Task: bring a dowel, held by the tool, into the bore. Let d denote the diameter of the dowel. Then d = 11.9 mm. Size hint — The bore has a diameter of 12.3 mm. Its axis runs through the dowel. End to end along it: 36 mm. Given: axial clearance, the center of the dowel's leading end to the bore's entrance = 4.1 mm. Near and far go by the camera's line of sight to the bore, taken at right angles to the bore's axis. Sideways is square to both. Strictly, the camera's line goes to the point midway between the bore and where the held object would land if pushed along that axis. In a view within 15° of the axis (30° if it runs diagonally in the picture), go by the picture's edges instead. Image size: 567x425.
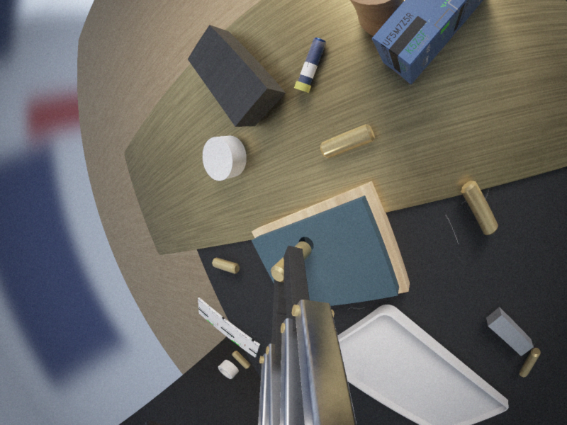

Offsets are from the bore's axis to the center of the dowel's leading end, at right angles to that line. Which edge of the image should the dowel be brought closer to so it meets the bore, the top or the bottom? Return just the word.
top
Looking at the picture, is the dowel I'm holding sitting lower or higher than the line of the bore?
lower
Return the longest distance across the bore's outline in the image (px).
17 px
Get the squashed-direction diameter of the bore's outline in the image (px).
13 px
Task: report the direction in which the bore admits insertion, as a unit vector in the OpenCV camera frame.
[0.52, -0.31, 0.80]
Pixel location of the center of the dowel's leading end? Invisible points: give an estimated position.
(305, 247)
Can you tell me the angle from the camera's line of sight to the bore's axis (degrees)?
37 degrees
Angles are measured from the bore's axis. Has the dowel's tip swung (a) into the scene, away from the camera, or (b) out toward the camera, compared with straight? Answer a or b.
b
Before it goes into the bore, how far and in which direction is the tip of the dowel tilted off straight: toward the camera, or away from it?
3° toward the camera
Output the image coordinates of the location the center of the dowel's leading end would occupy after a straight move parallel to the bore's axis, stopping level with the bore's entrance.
(307, 245)
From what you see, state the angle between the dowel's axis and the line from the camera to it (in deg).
41 degrees
